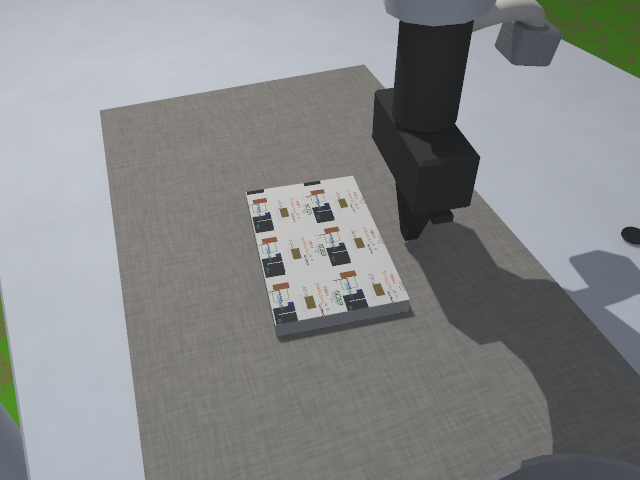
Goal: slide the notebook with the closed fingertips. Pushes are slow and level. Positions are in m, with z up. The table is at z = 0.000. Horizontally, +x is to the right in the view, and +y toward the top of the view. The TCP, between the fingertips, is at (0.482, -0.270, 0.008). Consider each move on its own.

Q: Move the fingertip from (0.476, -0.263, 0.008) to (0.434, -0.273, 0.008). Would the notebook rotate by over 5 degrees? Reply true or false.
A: false

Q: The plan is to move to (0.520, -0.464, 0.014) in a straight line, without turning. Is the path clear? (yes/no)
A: no

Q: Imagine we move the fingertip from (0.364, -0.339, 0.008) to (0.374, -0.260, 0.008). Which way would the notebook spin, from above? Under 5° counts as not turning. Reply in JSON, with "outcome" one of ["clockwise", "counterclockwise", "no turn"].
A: {"outcome": "clockwise"}

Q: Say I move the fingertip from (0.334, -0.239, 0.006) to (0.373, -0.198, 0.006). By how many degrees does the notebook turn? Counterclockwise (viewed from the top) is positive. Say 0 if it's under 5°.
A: -18

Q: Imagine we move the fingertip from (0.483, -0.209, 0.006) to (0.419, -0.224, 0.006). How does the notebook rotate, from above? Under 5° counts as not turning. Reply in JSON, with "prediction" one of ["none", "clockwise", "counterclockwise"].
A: {"prediction": "counterclockwise"}

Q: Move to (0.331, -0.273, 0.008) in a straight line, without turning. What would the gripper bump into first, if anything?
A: The notebook

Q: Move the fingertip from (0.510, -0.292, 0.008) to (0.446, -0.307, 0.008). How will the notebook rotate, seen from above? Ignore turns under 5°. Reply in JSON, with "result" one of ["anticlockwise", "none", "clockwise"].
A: {"result": "clockwise"}

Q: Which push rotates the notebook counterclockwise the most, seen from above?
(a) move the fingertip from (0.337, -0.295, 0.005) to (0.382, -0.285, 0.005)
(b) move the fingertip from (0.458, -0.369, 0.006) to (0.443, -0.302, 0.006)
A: (b)
